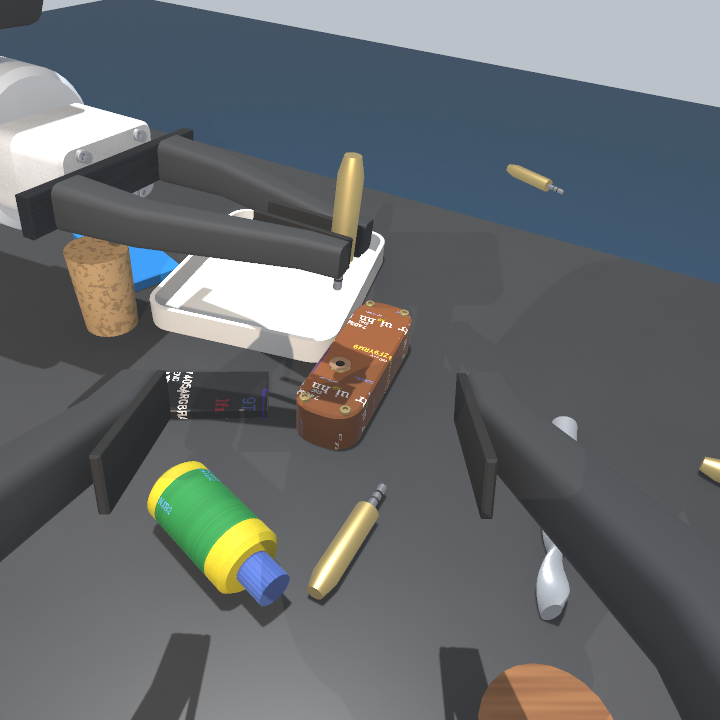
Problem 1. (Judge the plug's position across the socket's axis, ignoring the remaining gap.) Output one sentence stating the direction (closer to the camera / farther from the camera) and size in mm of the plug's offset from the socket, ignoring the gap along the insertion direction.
The plug is 6.5 mm closer to the camera.

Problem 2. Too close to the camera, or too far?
Too close.

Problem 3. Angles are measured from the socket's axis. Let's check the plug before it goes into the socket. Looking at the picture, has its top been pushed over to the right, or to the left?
Right

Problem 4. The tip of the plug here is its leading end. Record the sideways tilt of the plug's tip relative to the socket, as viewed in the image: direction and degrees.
Left, 4°

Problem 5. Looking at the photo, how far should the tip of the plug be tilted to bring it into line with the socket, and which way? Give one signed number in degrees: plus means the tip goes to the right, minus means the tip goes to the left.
4°

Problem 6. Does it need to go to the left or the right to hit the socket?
right

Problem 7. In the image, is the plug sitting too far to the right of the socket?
No

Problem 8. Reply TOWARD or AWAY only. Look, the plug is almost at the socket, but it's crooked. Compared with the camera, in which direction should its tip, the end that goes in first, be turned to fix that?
AWAY

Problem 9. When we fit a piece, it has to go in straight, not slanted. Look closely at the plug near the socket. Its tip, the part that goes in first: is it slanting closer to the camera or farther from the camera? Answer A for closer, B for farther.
A
